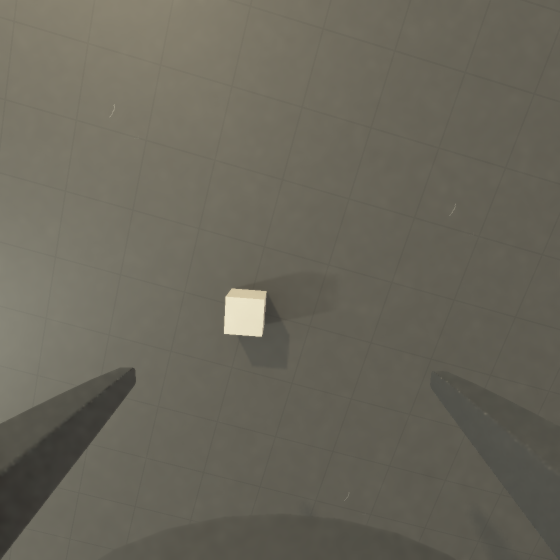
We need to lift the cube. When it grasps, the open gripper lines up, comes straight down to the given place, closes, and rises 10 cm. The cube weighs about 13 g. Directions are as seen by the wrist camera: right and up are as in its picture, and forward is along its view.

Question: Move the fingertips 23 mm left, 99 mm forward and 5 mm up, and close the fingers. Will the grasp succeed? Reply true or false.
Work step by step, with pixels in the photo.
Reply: Open fingertips: [166, 325] and [328, 327]
Their height above the table: 11 mm
Way in: clear.
The fingers overlap it by 13 mm from their tips.
Width at the pads: 24 mm
Once gripped, the pads press on it head-on.
Weight: about 13 g
Center of mass: [246, 311], 11 mm horizontally from the middle of where it's gripped
The pads can hold that.
Answer: true
